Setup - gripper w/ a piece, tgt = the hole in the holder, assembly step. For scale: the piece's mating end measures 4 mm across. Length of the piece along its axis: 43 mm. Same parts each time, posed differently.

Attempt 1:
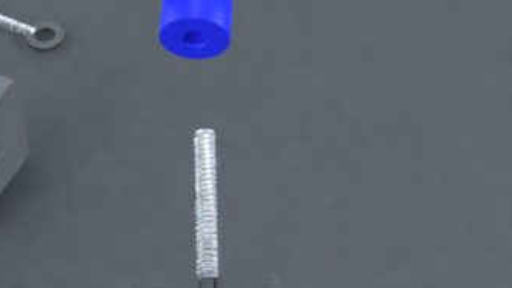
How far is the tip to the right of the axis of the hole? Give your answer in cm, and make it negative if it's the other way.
0.3

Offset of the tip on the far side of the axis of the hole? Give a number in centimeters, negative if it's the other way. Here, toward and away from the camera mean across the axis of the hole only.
-0.2

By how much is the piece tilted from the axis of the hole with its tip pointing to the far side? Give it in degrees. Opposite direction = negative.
0

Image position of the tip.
(204, 134)

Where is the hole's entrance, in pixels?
(194, 39)

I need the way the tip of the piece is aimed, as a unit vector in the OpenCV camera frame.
[-0.01, -0.88, 0.47]

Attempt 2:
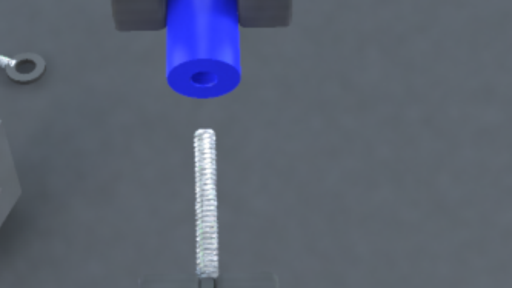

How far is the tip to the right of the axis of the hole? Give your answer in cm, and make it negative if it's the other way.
0.0

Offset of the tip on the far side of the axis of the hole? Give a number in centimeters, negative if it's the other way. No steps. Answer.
0.0

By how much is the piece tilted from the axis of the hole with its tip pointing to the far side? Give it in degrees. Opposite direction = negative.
0

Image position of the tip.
(204, 134)

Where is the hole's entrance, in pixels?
(203, 79)

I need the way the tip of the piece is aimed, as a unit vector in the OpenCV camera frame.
[-0.01, -0.88, 0.47]

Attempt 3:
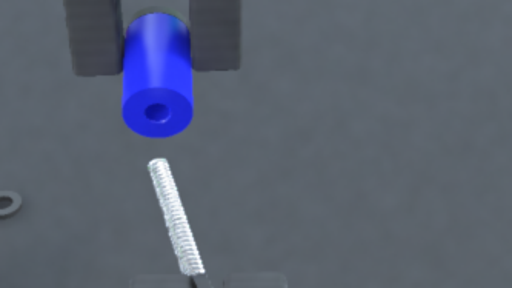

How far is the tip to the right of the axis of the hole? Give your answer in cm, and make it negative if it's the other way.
0.0

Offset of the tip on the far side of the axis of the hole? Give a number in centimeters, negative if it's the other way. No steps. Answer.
0.3

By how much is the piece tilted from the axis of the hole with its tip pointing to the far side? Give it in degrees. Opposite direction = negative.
1

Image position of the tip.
(157, 165)

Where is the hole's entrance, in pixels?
(157, 113)

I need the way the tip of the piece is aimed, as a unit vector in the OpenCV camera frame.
[-0.25, -0.70, 0.67]
